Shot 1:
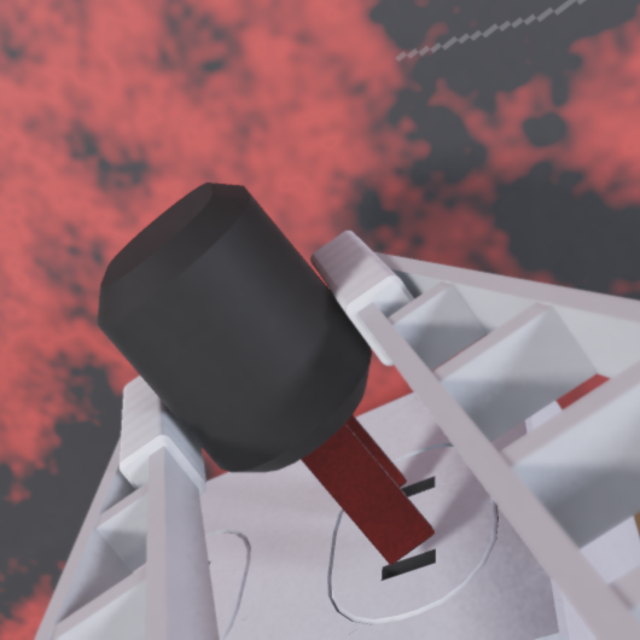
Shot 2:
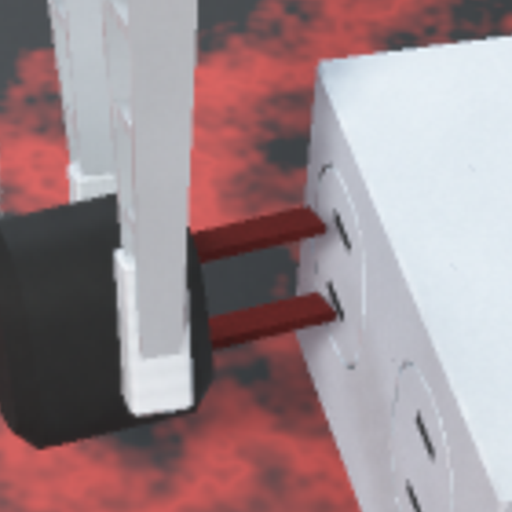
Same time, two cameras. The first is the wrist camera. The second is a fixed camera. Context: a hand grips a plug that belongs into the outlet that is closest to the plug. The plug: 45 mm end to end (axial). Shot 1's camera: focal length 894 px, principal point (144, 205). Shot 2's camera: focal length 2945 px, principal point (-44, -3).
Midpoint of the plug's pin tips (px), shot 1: (399, 519)
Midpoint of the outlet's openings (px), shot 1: (409, 525)
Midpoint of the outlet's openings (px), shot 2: (338, 266)
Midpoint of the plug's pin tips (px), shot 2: (324, 262)
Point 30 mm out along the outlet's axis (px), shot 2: (116, 297)
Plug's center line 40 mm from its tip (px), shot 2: (32, 331)
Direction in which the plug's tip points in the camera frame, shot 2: [0.96, -0.21, 0.16]
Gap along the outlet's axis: 2 mm
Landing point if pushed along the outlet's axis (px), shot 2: (339, 260)
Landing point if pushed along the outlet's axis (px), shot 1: (409, 532)
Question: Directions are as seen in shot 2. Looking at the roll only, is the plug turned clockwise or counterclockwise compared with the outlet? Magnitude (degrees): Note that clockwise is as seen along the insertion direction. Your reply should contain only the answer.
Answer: Counterclockwise, 20 degrees
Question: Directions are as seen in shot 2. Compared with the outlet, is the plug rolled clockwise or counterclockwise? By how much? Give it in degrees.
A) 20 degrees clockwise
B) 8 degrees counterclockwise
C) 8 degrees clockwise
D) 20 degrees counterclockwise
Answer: D
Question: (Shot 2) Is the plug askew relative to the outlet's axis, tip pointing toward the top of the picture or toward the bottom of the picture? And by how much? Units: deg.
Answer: Up, 5 degrees
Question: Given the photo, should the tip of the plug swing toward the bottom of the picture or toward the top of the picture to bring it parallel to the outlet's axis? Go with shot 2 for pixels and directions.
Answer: Down
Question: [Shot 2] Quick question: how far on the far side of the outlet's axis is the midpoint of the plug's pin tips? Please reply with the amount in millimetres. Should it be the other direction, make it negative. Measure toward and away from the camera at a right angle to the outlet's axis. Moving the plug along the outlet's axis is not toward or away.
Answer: -1
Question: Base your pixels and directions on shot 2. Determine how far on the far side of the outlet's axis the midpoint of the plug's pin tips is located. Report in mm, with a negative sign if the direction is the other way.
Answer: -1
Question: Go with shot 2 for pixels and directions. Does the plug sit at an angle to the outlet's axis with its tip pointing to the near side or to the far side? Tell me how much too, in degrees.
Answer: Far side, 1 degree
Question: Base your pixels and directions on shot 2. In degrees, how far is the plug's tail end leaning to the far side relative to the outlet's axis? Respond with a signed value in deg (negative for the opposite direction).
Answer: -1
